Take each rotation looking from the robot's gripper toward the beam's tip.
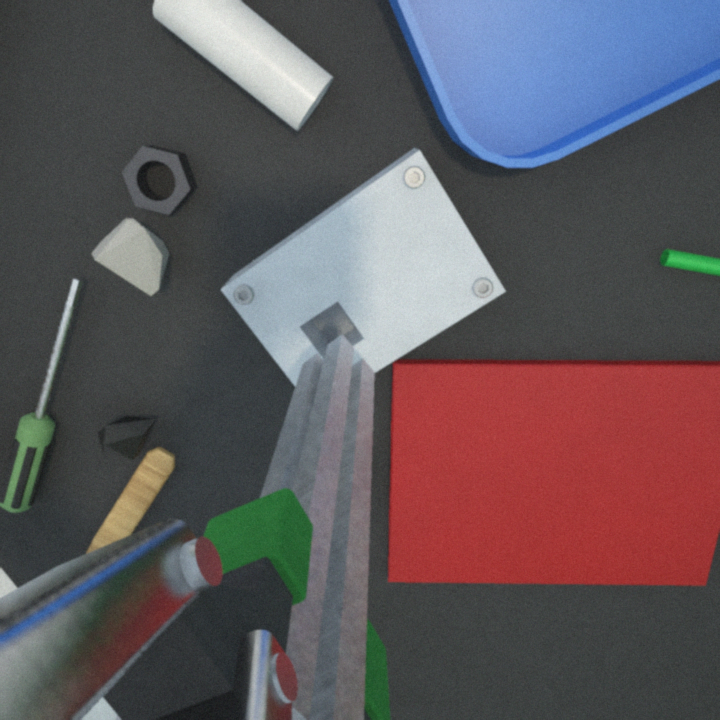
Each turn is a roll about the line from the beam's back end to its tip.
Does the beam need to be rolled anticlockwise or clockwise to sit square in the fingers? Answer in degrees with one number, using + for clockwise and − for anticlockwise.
13
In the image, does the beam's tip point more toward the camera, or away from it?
Away
